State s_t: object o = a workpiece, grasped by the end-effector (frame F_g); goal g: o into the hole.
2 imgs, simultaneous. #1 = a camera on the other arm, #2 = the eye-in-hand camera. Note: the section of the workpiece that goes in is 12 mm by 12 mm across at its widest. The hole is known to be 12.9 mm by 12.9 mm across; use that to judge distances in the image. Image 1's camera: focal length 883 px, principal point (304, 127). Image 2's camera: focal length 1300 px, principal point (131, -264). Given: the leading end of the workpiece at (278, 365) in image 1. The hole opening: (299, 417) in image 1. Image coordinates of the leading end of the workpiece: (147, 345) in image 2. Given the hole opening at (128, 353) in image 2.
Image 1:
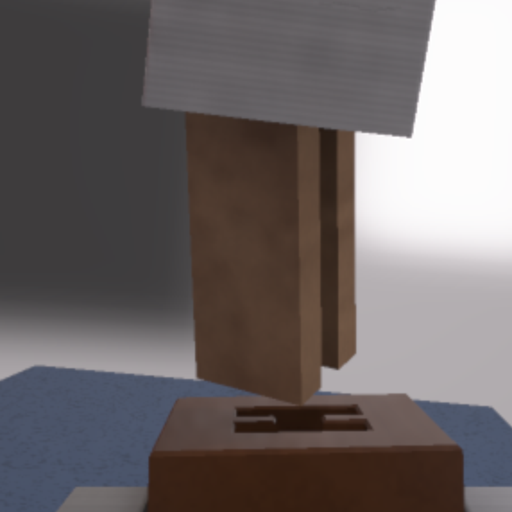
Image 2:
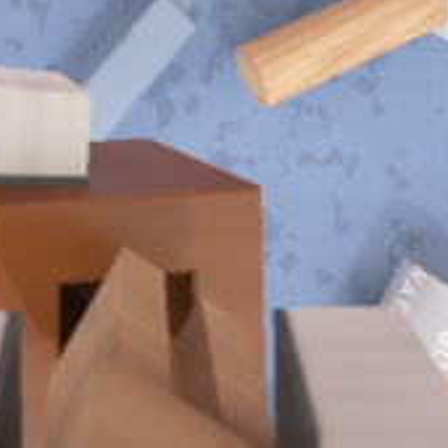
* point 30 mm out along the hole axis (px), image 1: (297, 125)
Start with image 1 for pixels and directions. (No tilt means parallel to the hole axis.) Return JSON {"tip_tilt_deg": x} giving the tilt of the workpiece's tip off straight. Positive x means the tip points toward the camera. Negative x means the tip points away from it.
{"tip_tilt_deg": -19}
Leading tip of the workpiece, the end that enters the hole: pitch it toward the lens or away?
Toward the lens
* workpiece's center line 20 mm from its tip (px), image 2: (148, 425)
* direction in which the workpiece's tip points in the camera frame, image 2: [0.01, 0.18, 0.98]
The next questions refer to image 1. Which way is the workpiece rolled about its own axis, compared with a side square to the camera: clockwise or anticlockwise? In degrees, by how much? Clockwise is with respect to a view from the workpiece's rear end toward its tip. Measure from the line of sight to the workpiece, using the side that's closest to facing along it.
clockwise, 30°
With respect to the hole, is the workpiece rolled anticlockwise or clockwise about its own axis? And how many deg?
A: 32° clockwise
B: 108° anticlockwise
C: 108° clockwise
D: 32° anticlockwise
A
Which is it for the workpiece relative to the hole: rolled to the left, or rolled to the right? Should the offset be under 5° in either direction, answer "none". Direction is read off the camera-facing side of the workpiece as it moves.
left
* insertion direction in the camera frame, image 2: [-0.32, 0.15, 0.94]
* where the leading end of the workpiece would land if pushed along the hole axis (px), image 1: (278, 418)
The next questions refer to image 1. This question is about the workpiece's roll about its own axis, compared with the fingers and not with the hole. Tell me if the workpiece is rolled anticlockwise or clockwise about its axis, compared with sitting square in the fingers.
clockwise
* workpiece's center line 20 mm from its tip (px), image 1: (274, 176)
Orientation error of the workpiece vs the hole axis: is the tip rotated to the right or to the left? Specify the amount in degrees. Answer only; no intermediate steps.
right, 1°
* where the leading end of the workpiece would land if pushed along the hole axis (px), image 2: (128, 329)
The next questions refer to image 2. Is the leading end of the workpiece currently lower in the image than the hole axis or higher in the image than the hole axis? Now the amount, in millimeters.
higher, 2.1 mm
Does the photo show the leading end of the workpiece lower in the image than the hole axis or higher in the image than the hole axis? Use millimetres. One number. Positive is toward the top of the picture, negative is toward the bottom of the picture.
2.1
